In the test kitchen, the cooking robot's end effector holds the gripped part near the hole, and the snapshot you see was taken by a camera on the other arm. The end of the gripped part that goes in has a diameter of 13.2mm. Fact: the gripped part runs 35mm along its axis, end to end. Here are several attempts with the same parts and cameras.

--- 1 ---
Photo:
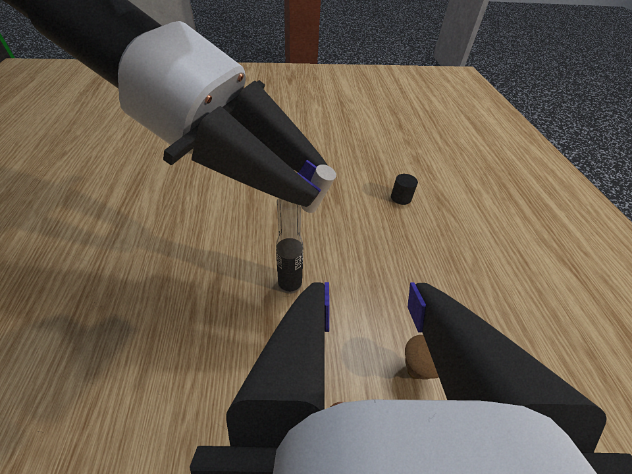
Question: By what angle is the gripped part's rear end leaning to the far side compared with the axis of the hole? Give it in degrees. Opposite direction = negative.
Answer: -6

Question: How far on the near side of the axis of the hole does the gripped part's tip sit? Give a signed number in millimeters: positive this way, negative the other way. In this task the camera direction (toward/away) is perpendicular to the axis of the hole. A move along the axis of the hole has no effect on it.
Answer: 6.8
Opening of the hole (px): (289, 201)
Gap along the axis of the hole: 2.0 mm

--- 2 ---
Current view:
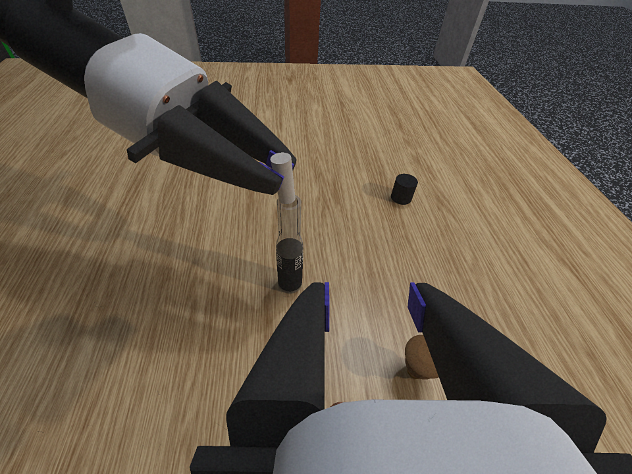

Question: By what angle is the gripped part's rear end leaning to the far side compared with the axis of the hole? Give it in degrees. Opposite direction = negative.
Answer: 3

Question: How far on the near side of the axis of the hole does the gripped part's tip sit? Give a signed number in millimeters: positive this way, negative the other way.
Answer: -1.8
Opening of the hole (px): (289, 201)
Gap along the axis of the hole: 1.1 mm

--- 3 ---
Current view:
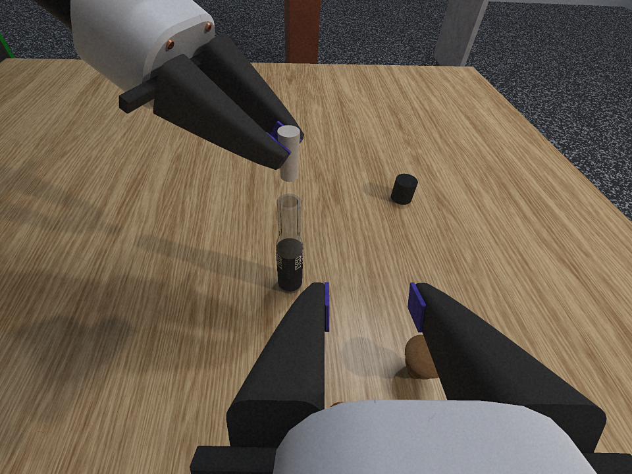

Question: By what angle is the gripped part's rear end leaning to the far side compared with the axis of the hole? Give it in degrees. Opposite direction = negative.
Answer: 0

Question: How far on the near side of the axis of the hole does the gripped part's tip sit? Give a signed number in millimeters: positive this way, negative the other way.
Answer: -2.3
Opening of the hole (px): (289, 201)
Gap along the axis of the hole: 21.6 mm

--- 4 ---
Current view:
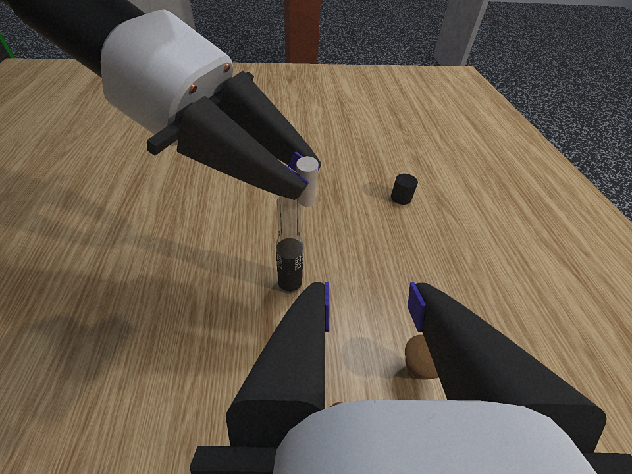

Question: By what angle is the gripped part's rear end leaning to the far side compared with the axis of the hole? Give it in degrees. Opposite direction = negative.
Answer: -7

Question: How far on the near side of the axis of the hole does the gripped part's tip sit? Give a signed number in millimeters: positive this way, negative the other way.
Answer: 4.7
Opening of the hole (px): (289, 201)
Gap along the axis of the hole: 5.9 mm

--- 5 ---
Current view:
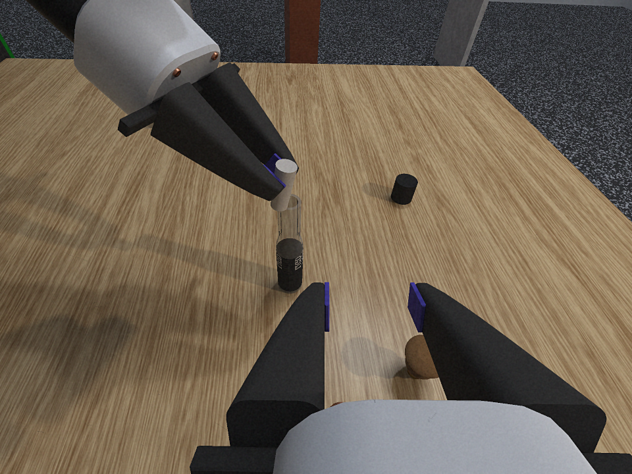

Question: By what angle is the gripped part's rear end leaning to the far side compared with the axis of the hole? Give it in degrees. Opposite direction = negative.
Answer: -1

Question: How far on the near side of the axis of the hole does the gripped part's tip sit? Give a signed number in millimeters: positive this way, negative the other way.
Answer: 9.2
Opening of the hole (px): (289, 201)
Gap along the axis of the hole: 5.0 mm

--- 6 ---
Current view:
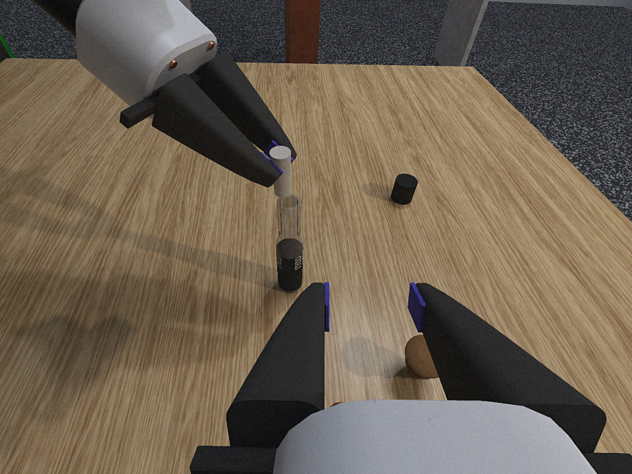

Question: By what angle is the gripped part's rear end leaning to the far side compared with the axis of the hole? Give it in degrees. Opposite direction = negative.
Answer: -3

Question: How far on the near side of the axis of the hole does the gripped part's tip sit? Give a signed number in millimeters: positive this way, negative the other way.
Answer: -3.2
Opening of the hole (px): (289, 201)
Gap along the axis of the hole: 6.9 mm

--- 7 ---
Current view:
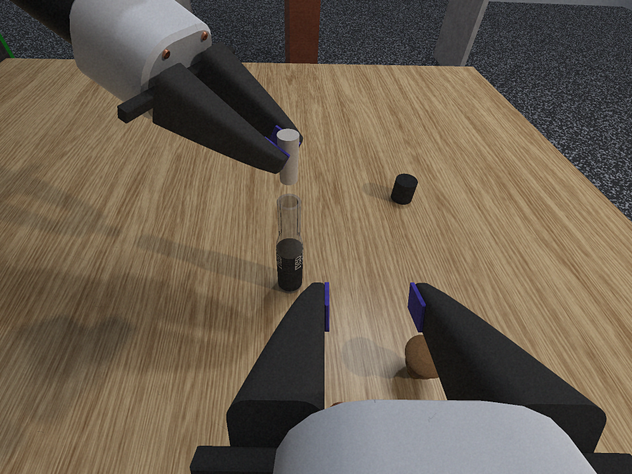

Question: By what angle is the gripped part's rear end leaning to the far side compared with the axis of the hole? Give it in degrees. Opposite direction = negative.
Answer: 0

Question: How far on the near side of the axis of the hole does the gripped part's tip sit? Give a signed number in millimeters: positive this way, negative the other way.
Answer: 0.0
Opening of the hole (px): (289, 201)
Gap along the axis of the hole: 20.4 mm

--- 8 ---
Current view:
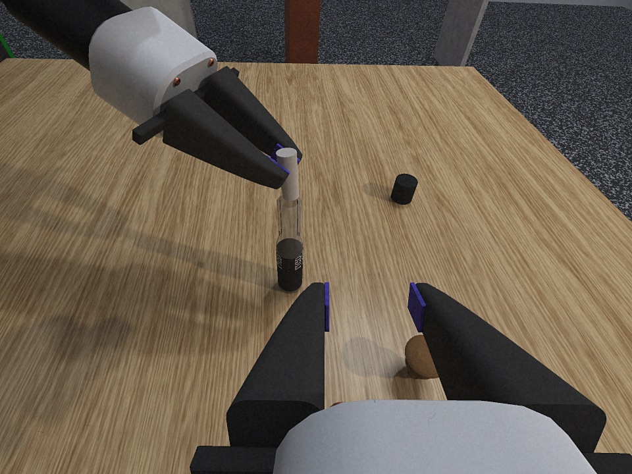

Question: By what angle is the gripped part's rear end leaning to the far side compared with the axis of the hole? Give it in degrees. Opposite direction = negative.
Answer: 8

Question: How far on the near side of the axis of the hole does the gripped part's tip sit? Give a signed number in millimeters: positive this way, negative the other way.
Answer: -2.0
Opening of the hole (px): (289, 201)
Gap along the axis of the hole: 3.7 mm
